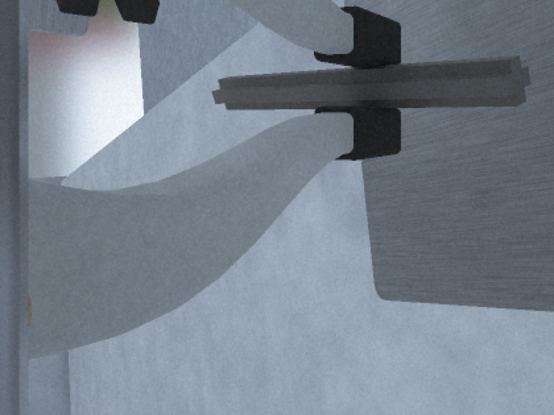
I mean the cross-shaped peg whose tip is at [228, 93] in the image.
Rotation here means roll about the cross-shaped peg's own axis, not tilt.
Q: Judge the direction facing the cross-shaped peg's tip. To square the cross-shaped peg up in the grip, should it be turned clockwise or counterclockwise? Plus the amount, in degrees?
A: counterclockwise, 17°
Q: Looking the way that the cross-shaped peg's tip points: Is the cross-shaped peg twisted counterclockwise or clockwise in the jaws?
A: counterclockwise
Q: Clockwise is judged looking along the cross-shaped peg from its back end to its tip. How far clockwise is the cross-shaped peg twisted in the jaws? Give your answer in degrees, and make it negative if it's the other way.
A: -17
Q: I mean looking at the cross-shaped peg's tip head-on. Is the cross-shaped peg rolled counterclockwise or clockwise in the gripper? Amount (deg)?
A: clockwise, 17°
